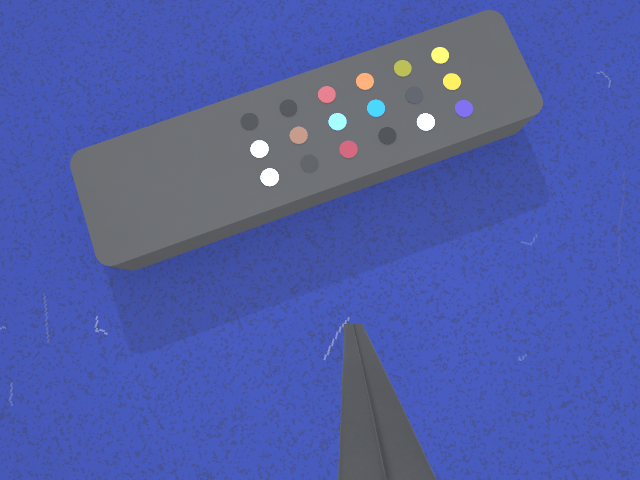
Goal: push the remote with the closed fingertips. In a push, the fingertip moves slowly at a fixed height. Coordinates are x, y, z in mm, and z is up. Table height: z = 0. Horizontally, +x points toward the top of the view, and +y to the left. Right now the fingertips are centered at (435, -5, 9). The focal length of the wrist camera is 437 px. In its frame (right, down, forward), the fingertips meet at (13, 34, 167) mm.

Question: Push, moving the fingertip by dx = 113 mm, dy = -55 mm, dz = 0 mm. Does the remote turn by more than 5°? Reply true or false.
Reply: true

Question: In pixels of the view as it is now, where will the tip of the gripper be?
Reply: (480, 55)

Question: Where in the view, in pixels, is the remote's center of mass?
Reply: (309, 141)
